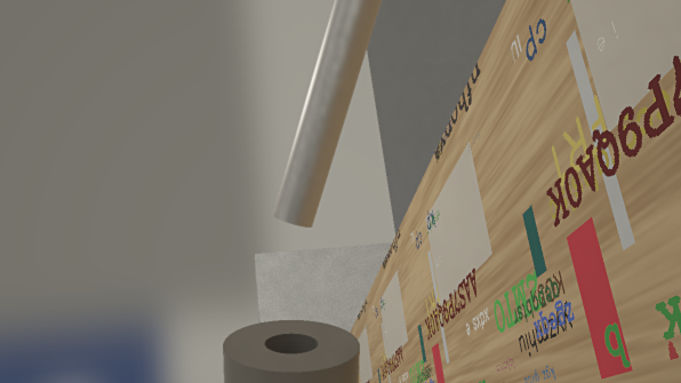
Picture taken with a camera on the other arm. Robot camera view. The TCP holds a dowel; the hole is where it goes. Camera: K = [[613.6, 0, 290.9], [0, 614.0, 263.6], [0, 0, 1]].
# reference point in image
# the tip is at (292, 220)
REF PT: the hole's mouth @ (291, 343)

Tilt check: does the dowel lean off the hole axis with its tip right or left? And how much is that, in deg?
16° left

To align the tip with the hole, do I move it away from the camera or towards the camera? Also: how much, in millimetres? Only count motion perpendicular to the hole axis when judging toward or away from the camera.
2 mm away

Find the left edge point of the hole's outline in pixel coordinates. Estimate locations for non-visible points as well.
(264, 343)

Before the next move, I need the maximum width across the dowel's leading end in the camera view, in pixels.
41

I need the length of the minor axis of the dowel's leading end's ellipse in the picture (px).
7

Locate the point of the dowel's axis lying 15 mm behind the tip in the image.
(329, 95)

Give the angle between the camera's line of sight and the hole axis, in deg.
68

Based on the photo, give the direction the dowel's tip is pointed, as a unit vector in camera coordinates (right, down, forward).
[-0.28, 0.93, 0.23]

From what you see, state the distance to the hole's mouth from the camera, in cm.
8.0 cm

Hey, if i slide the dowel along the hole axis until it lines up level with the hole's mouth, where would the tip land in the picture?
(292, 348)
